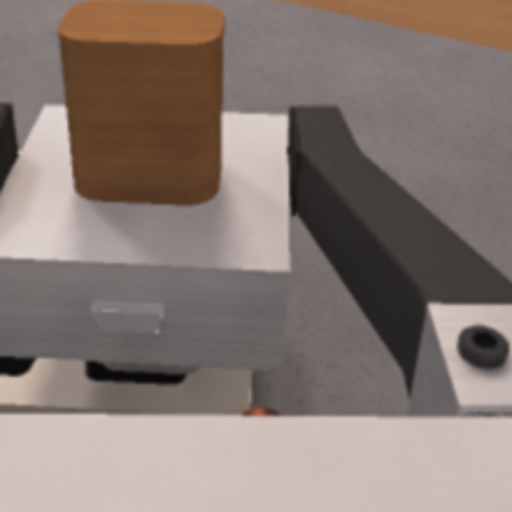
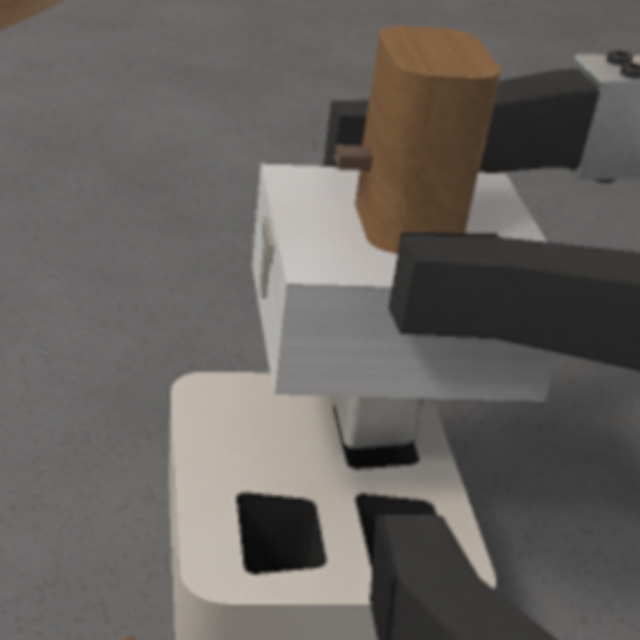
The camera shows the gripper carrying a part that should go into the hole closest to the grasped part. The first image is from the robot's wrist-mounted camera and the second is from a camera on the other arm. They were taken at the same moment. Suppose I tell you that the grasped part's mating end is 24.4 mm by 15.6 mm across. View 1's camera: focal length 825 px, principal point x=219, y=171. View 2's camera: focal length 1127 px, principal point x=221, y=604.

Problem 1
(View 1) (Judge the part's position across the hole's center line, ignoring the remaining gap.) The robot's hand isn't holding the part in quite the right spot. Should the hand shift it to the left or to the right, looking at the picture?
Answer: It should shift it to the left.
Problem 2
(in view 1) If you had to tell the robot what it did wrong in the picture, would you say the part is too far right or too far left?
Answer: I'd say it's too far right.
